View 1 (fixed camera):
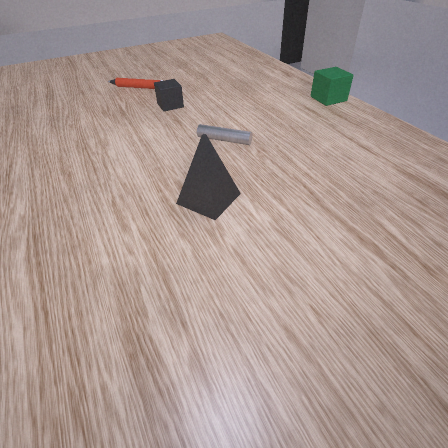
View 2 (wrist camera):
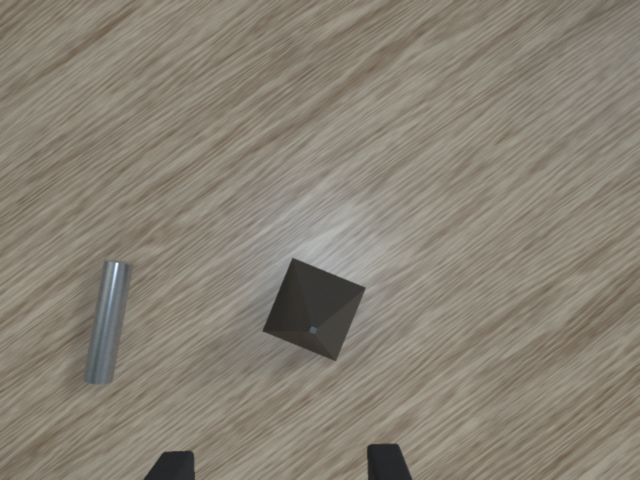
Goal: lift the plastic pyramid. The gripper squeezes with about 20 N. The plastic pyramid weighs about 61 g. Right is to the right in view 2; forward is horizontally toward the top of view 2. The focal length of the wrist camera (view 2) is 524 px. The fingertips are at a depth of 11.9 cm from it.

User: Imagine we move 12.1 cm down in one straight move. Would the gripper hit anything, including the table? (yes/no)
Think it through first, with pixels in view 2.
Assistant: Path of the gripper's tip: [281, 469] to [299, 352]
Height above the table: 21.3 cm to 9.2 cm
Nothing is in the way.
Answer: no
